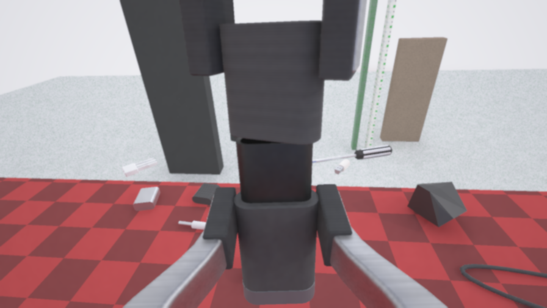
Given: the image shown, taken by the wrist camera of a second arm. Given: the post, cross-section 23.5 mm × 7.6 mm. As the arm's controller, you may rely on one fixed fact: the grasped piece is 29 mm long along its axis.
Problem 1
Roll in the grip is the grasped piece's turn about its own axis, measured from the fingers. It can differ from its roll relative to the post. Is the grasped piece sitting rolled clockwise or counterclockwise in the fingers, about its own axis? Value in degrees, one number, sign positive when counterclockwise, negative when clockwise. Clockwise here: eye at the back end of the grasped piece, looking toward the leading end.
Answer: 0
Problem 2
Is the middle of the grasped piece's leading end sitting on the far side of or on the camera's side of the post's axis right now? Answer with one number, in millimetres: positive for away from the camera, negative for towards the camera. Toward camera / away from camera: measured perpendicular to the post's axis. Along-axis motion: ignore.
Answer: -2.0
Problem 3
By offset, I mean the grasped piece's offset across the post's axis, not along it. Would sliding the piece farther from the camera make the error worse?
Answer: No
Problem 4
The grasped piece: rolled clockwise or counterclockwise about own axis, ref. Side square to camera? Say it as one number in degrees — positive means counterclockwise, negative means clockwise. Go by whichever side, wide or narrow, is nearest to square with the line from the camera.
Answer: -21
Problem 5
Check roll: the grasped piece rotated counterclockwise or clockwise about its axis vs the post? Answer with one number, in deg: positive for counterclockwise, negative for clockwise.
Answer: -21
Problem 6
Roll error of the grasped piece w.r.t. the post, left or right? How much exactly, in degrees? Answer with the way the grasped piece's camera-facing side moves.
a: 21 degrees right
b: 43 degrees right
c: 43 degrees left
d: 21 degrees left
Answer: d
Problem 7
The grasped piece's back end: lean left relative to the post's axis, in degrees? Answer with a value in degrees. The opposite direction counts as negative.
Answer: -1
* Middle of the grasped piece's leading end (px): [273, 134]
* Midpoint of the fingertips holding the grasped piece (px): [272, 73]
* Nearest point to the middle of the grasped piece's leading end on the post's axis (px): [274, 132]
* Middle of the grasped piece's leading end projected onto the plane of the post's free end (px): [274, 141]
